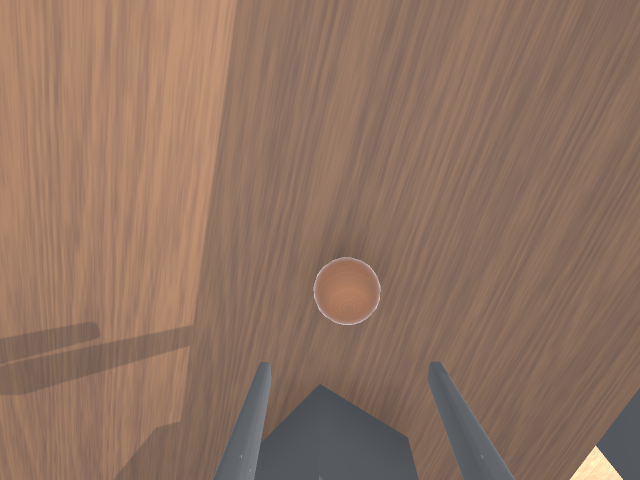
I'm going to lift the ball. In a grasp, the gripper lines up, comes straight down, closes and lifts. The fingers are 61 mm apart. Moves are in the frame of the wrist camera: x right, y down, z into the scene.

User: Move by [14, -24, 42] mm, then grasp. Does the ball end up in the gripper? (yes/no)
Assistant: yes

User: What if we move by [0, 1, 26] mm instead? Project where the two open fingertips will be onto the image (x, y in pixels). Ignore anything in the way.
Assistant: [278, 351] and [410, 351]
